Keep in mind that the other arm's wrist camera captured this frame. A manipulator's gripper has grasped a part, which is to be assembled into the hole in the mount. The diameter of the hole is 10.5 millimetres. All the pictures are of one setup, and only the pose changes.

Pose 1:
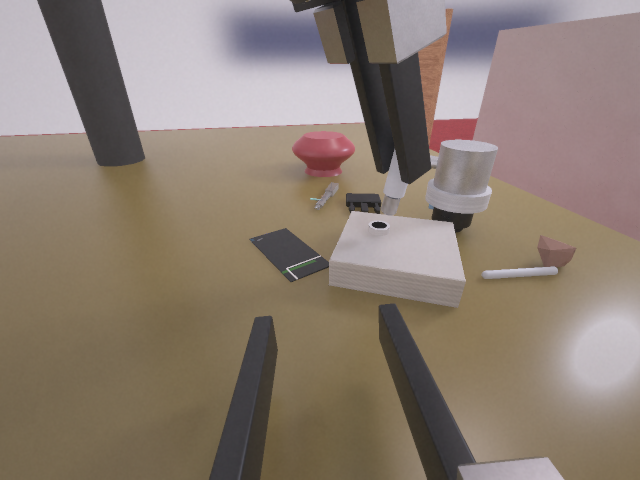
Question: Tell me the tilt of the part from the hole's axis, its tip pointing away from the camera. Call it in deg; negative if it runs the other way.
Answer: 2
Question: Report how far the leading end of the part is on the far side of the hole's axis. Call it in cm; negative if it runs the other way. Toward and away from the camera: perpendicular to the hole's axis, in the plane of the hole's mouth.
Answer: -0.47
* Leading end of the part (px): x=387, y=212
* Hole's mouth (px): x=379, y=225

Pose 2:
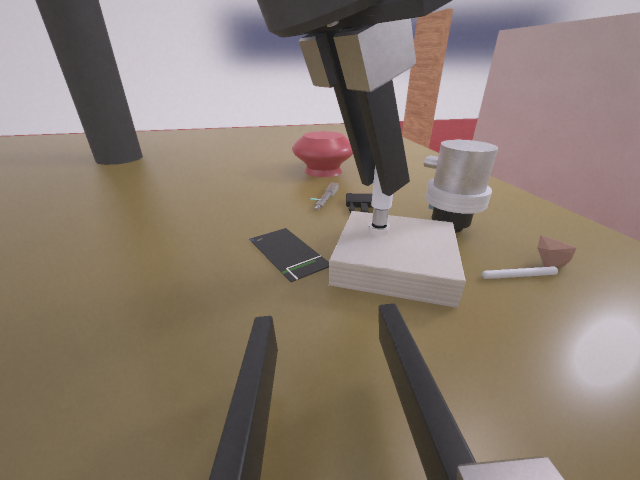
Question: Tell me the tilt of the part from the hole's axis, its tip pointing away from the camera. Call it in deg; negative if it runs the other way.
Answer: 0
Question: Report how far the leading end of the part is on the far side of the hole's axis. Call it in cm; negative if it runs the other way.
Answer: 0.00
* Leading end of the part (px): x=379, y=224
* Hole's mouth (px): x=379, y=225

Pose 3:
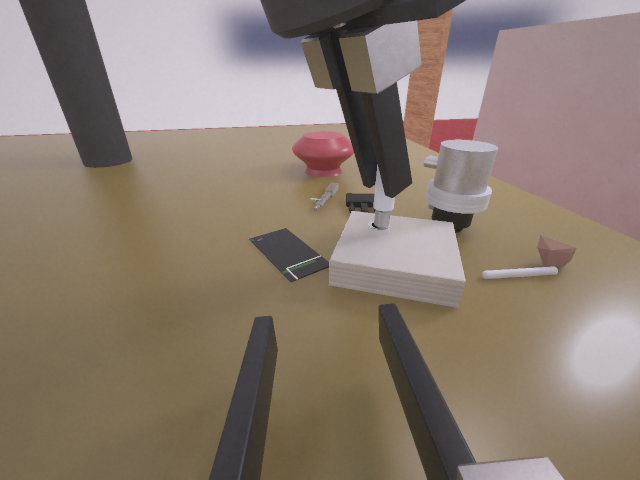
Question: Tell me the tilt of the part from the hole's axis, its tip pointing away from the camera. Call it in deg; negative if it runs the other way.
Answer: 0
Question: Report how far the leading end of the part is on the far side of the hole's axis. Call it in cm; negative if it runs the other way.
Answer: -0.14
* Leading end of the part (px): x=381, y=226
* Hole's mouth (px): x=379, y=225

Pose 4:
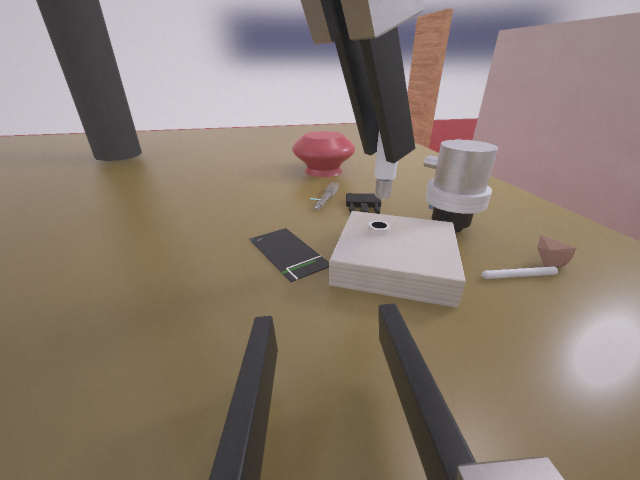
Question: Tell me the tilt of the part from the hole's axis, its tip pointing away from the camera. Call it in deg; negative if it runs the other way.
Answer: 0
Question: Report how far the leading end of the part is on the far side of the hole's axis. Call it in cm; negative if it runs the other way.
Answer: 0.01
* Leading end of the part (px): x=382, y=197
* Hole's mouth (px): x=379, y=225

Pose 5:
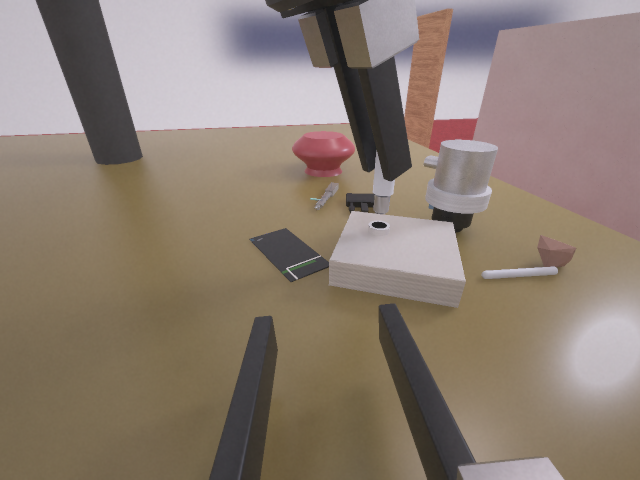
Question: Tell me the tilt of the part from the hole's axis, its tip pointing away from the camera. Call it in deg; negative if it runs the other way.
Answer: 0
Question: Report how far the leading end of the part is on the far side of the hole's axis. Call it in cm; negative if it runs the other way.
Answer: 0.00
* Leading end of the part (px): x=380, y=212
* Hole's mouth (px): x=379, y=225

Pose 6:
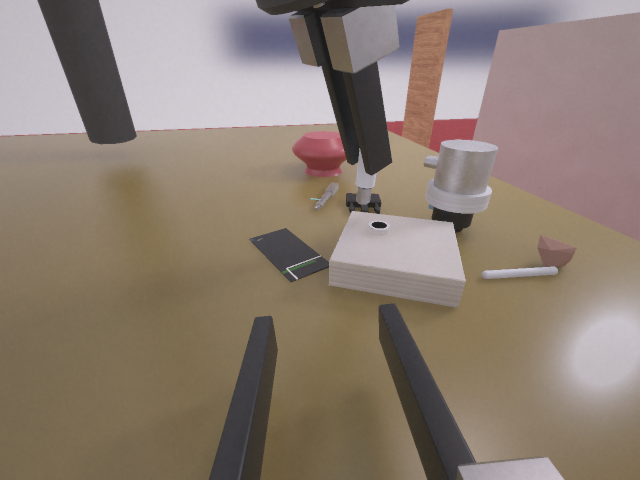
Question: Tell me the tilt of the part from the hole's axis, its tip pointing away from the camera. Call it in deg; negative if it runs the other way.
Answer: 3
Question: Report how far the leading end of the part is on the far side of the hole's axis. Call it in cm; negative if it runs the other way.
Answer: 1.50
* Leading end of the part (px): x=362, y=202
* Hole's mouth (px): x=379, y=225

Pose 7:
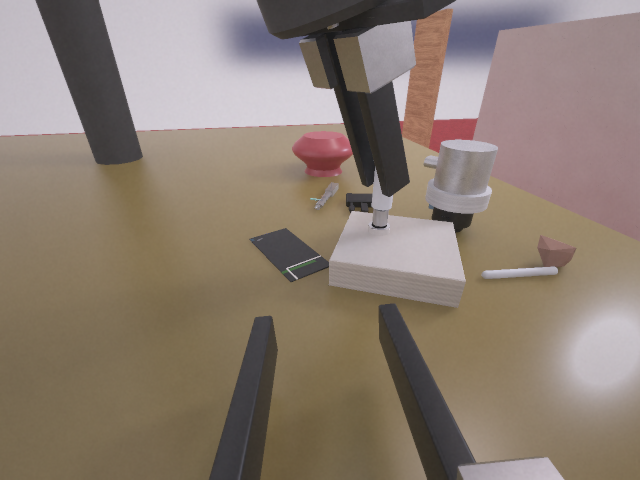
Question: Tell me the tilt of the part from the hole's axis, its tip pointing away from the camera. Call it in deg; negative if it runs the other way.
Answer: 0
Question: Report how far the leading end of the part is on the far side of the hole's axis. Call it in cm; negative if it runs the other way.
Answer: 0.01
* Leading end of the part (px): x=379, y=224
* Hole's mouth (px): x=379, y=225

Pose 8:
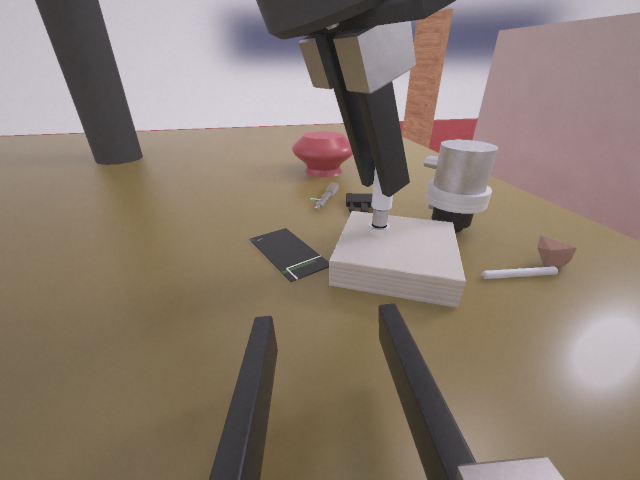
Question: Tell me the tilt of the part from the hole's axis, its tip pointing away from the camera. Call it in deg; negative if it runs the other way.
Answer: 0
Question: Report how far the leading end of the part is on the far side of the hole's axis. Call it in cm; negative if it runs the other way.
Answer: -0.02
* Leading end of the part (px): x=379, y=225
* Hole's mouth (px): x=379, y=225
